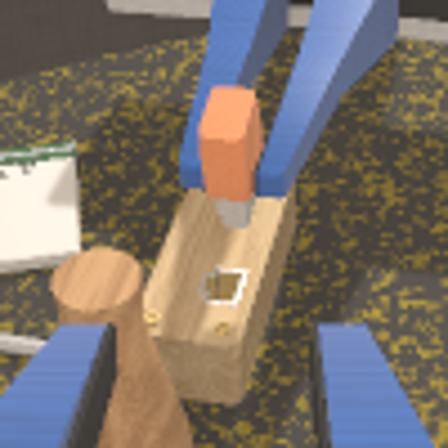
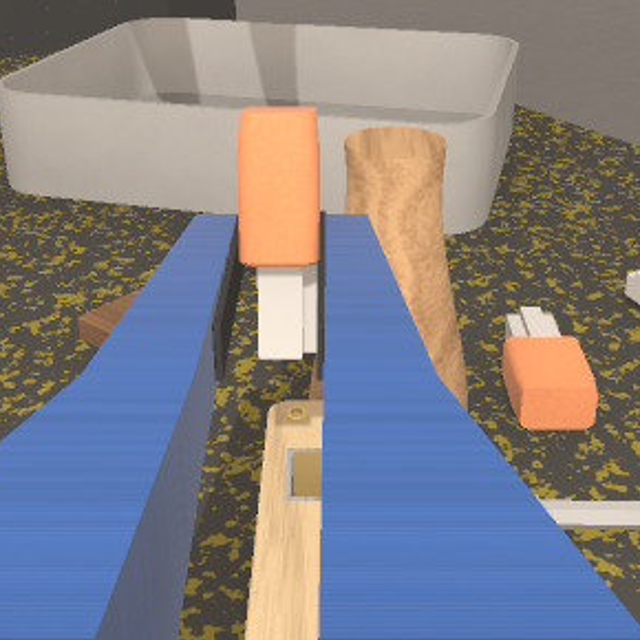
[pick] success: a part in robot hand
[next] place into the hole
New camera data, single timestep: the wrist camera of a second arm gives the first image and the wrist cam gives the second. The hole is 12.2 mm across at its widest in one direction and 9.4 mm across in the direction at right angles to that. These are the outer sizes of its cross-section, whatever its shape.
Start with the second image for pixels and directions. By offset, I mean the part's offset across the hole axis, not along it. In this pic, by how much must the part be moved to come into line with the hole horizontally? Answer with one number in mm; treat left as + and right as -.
-5 mm

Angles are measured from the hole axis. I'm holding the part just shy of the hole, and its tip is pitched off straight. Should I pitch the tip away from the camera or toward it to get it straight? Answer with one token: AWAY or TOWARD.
AWAY

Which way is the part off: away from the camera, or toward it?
toward

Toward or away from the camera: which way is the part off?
Toward the camera
